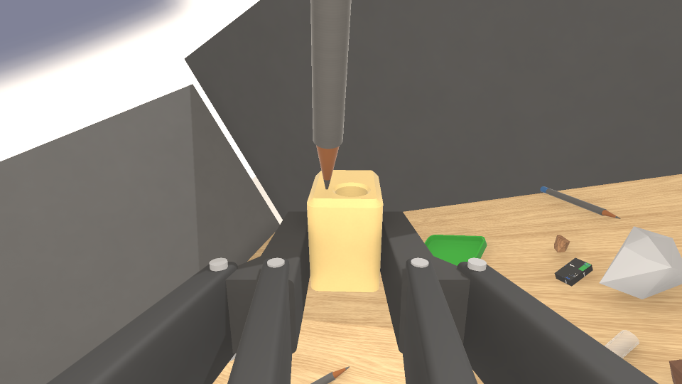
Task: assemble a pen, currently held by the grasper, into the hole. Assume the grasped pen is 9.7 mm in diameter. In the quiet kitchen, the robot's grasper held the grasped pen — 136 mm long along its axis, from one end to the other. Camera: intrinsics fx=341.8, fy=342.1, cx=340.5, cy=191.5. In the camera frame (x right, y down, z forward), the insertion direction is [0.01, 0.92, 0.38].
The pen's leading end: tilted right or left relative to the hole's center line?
left

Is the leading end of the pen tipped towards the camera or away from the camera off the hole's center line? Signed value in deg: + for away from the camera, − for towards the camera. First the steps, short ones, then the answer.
If it were straight, the pen would be seen about 68° from end-on
It's seen about 45° from end-on
Its back end leans 68 - 45 = 23° towards the camera, so its leading end points away from the camera
Final answer: 23
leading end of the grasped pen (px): [326, 188]
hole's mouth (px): [351, 189]
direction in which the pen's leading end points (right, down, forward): [-0.04, 0.70, 0.71]
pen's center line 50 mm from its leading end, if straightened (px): [323, 41]
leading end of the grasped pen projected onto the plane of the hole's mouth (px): [326, 189]
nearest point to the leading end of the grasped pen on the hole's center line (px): [351, 188]
